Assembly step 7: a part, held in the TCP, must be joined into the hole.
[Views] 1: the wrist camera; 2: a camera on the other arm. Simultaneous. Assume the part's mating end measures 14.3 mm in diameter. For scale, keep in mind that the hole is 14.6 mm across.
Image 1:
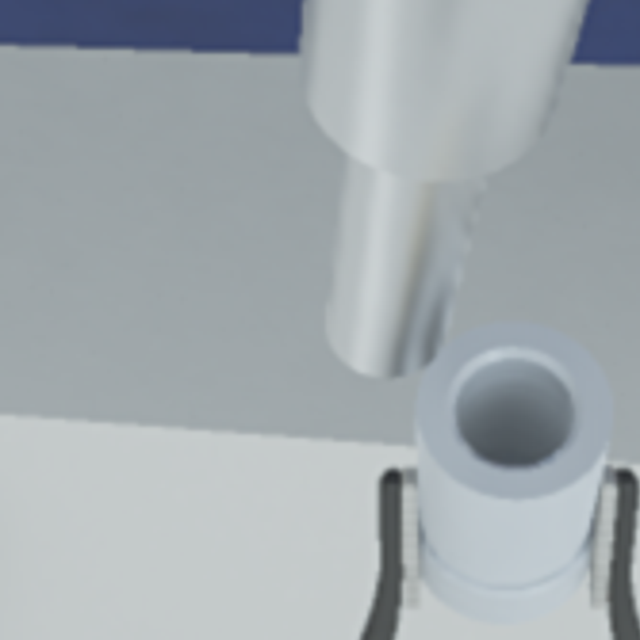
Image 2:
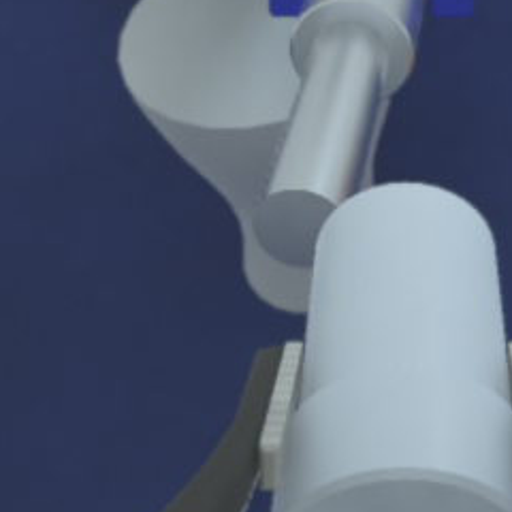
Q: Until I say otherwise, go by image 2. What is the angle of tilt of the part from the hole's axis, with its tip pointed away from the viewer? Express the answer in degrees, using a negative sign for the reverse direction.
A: 1
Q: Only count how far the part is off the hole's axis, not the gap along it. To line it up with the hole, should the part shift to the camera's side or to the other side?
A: the camera's side
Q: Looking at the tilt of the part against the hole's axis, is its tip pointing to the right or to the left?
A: left
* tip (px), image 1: (386, 323)
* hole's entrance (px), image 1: (514, 408)
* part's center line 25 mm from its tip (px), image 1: (406, 211)
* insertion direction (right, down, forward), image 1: [0.01, 0.49, 0.87]
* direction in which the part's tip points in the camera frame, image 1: [-0.10, 0.49, 0.87]
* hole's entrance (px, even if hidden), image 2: (405, 256)
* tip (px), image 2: (300, 229)
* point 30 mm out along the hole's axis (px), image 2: (405, 125)
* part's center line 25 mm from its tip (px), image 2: (329, 128)
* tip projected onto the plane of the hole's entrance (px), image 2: (292, 288)
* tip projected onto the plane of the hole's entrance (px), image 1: (389, 368)
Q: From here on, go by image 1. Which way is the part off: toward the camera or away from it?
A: Away from the camera, 5.0 mm.
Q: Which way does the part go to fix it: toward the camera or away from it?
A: Toward the camera, 5.0 mm.
